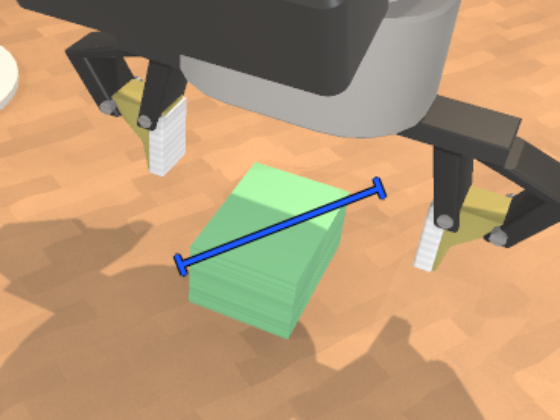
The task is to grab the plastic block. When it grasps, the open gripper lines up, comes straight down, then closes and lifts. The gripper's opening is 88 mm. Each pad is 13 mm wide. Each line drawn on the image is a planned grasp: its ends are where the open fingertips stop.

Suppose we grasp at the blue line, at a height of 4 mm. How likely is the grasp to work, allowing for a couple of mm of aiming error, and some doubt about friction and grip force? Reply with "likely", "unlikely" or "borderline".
unlikely
